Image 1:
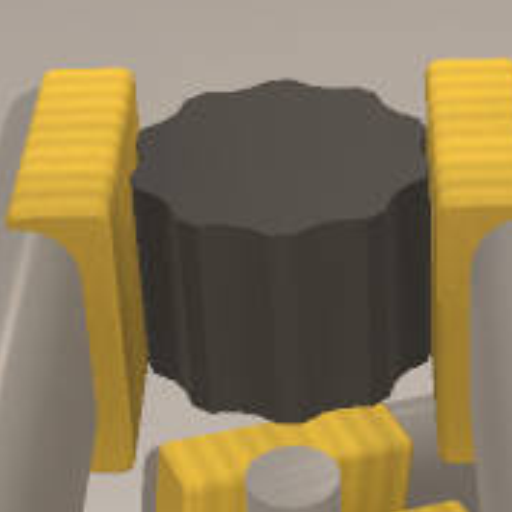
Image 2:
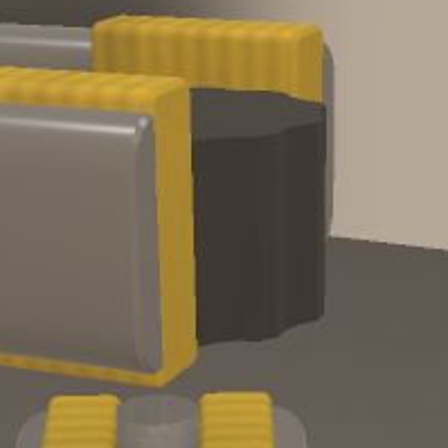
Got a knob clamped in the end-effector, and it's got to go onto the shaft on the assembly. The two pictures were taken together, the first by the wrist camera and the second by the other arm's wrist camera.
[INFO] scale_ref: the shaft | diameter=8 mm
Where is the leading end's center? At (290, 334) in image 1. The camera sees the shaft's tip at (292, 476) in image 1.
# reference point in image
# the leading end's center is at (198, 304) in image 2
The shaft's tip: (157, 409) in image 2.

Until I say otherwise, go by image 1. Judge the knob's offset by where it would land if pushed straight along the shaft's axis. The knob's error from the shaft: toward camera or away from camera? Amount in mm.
Away from camera, 4.8 mm.

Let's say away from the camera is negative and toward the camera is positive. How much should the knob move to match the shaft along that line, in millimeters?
+4.8 mm
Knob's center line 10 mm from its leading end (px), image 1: (285, 233)
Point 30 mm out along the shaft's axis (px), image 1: (276, 171)
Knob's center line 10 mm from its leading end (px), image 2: (195, 197)
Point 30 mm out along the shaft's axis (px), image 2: (144, 95)
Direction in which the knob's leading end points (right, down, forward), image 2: [0.01, 0.92, 0.40]
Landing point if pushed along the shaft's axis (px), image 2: (201, 416)
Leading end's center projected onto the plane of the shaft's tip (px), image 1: (295, 439)
